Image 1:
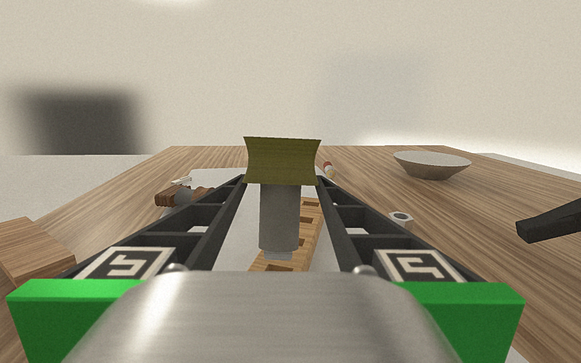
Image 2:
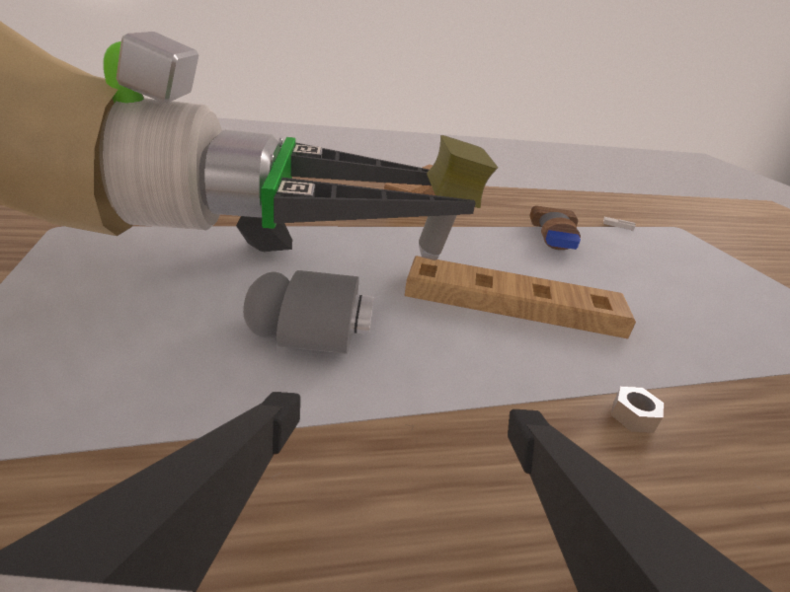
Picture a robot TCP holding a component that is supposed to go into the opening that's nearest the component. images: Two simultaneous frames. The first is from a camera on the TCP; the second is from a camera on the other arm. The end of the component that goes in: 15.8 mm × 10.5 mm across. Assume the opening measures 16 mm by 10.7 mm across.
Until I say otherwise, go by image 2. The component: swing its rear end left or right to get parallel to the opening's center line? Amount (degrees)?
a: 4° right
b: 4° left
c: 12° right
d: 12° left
d
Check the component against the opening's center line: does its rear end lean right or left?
right
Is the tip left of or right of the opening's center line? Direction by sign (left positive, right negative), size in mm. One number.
2
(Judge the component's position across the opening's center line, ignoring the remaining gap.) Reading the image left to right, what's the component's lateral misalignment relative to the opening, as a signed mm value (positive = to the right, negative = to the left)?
-2 mm
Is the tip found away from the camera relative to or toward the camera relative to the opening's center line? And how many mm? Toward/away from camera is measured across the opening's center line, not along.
0 mm
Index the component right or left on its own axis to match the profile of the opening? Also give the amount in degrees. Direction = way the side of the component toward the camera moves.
15° left
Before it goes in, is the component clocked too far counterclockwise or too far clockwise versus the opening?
counterclockwise
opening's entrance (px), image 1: [278, 271]
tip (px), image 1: [278, 256]
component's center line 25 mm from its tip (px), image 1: [279, 214]
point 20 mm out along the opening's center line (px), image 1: [278, 242]
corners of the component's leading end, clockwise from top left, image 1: [266, 253], [289, 254], [290, 260], [265, 259]
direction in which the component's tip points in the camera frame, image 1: [-0.04, 0.99, 0.11]
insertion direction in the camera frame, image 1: [-0.02, 0.95, 0.31]
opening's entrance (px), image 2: [427, 270]
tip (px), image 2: [426, 253]
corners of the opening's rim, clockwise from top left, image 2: [421, 263], [437, 266], [434, 277], [417, 274]
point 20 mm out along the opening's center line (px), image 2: [432, 241]
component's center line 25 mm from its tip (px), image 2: [441, 218]
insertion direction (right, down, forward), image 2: [-0.11, 0.85, 0.52]
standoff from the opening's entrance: 12 mm
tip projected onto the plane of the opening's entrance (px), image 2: [424, 269]
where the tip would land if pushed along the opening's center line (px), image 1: [278, 273]
